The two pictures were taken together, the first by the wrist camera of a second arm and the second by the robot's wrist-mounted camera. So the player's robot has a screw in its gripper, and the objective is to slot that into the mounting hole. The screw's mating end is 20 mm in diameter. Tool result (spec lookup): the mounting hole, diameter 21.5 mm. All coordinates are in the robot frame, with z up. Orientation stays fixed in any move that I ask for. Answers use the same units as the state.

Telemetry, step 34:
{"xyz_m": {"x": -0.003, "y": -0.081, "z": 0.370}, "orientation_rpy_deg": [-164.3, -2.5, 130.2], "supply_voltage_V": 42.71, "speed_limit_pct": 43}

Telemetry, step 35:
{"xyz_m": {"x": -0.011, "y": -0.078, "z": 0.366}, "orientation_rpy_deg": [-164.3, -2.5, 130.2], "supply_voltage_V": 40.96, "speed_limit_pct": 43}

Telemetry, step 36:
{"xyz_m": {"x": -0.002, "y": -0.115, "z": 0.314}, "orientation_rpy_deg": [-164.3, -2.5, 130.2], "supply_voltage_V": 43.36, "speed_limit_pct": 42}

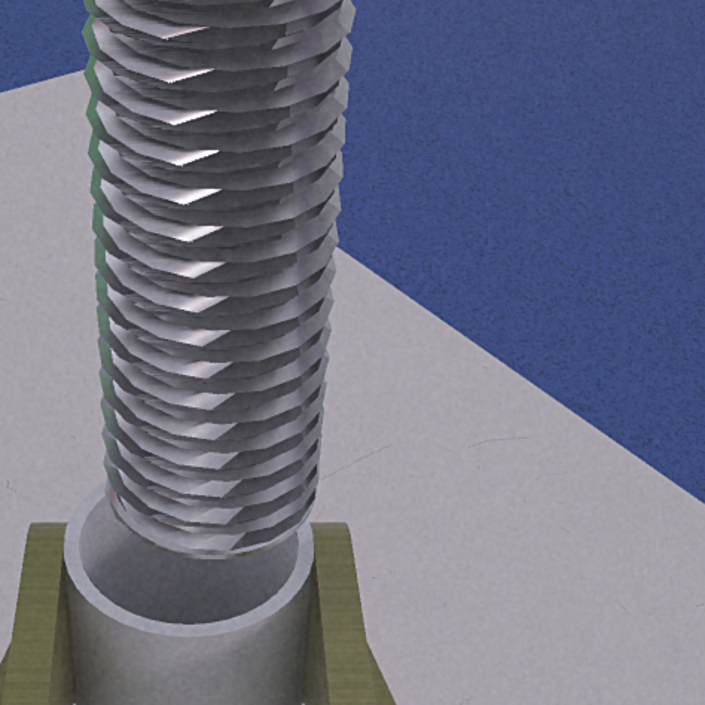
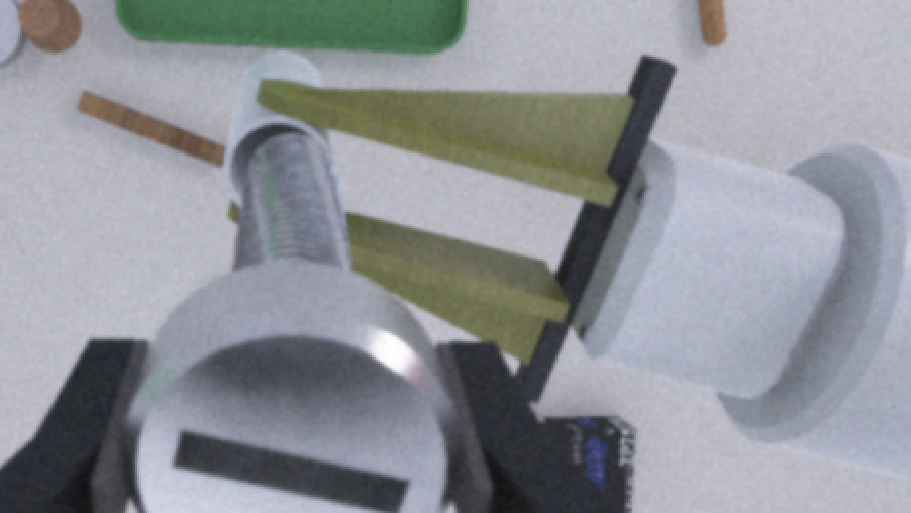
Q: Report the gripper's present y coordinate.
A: -0.115
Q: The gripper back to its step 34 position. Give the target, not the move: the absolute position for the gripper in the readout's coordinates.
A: {"x": -0.003, "y": -0.081, "z": 0.370}
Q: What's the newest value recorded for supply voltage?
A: 43.36 V
